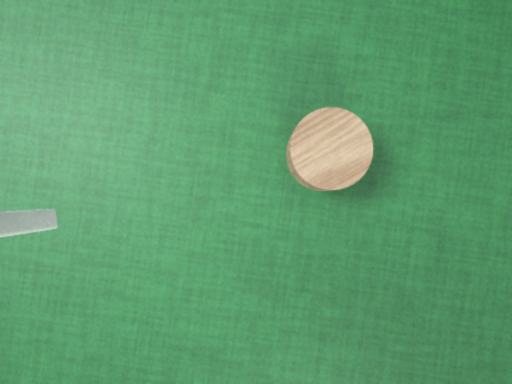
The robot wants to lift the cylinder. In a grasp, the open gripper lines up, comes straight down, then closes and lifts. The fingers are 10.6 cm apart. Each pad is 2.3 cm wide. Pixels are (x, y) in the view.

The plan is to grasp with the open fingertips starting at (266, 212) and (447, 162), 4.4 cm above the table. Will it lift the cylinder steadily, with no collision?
No.
